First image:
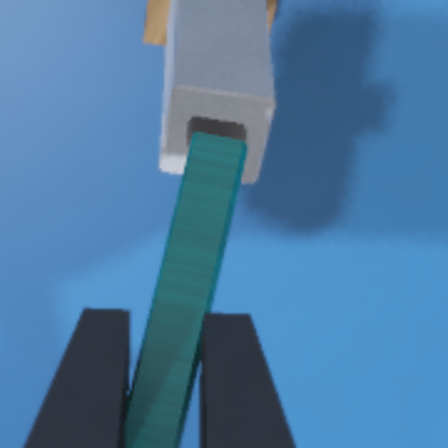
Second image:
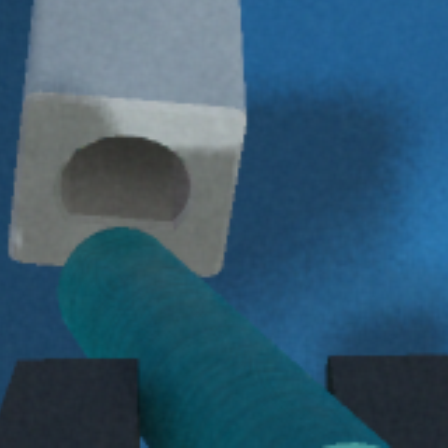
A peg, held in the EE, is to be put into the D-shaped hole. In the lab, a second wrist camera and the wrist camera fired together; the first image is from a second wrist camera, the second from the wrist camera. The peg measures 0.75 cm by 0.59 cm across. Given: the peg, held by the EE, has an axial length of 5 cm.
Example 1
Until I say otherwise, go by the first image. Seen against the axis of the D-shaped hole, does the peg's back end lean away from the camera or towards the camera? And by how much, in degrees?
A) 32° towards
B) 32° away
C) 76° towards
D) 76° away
B
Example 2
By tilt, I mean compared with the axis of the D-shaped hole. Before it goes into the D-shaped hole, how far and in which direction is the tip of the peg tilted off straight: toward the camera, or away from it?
32° toward the camera
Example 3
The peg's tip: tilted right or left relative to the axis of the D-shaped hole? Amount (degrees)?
13° right
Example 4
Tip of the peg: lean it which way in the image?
Left
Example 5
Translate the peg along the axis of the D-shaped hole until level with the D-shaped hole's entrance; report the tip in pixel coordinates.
(219, 119)
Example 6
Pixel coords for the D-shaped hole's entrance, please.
(216, 137)
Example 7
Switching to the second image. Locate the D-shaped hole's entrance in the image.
(125, 191)
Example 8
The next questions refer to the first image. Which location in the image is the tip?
(219, 143)
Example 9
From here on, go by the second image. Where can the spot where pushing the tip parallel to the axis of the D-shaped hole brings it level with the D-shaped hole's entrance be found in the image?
(120, 224)
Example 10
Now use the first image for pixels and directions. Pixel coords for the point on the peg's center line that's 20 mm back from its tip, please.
(185, 288)
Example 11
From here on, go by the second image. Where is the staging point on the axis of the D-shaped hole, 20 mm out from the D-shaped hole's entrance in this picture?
(117, 444)
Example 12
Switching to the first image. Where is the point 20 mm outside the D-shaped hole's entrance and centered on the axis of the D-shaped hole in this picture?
(217, 228)
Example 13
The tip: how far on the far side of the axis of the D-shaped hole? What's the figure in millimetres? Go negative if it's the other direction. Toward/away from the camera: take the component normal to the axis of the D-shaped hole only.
-2.7
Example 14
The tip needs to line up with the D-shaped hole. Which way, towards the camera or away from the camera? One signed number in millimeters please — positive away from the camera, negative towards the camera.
2.7
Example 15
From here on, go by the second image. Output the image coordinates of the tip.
(118, 289)
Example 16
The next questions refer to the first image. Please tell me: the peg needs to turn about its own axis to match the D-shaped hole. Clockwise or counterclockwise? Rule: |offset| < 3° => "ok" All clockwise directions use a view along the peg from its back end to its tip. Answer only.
Clockwise
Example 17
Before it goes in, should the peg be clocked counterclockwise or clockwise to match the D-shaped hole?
clockwise
